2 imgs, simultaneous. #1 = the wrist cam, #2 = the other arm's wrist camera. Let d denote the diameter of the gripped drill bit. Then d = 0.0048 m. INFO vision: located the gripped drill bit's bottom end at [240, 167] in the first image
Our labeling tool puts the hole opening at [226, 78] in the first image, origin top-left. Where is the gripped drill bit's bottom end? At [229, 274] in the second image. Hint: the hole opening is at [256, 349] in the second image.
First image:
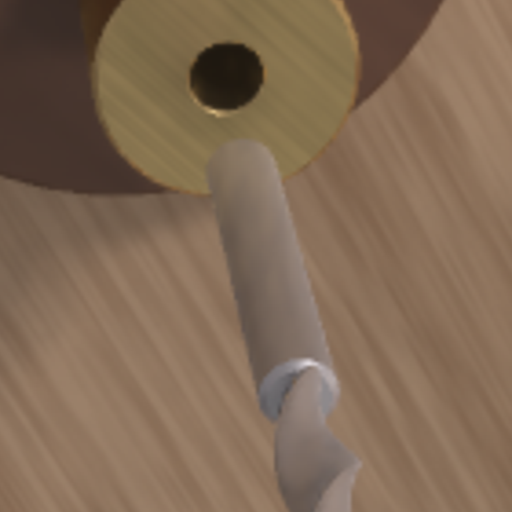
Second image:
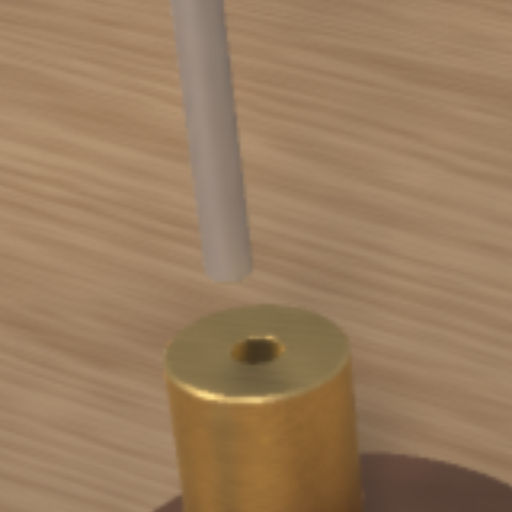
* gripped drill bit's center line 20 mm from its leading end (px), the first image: [275, 304]
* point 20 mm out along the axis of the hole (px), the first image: [259, 203]
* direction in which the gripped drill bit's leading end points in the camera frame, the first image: [0.00, -0.51, 0.86]
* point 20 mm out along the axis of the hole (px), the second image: [234, 160]
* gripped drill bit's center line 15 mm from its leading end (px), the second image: [212, 129]
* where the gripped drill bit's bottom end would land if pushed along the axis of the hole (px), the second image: [236, 334]
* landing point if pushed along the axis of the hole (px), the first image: [230, 128]

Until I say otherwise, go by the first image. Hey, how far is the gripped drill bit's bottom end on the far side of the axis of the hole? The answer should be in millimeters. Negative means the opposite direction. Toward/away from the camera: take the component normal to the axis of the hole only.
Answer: +3.8

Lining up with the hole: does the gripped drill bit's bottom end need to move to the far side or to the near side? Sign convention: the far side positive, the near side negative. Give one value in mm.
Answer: -3.8

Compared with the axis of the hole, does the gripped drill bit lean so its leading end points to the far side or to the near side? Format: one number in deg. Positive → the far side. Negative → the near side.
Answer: 0.0

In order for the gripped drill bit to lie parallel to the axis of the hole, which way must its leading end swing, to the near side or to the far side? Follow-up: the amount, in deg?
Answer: 0.0 deg

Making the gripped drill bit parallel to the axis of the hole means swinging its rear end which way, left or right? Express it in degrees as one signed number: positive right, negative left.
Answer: 0.0
